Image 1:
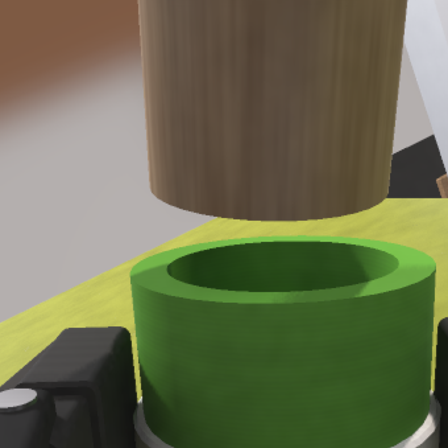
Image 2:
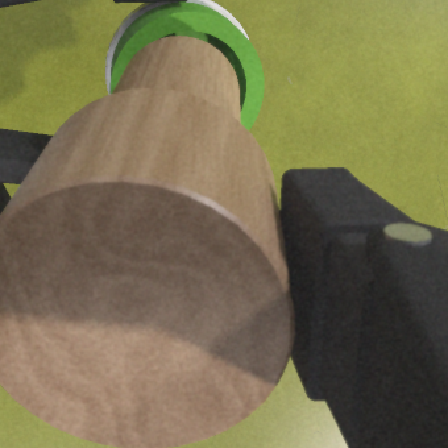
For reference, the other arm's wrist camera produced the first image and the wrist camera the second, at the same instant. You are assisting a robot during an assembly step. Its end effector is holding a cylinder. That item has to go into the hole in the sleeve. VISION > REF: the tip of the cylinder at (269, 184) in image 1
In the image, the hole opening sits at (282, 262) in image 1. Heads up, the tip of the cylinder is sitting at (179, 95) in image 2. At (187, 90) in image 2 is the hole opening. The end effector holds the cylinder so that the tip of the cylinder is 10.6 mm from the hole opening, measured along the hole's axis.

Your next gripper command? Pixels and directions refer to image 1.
Tilt the cylinder's back end 3 degrees to the left and 9 degrees away from the viewer, pivoting on its leading end. Shift the cylinder 1.4 mm to the right and 3.2 mm away from the viewer. Then push it straight in.
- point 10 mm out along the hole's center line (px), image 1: (280, 186)
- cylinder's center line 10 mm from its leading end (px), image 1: (271, 100)
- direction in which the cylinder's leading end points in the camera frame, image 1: [-0.03, 0.89, 0.46]
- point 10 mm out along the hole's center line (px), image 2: (191, 100)
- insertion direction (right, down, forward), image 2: [-0.04, -0.37, 0.93]
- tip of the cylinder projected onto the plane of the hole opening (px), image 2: (175, 85)
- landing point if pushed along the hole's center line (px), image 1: (272, 268)
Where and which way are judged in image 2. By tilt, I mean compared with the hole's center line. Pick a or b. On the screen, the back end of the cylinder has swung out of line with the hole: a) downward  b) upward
a
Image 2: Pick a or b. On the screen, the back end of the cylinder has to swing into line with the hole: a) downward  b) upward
b
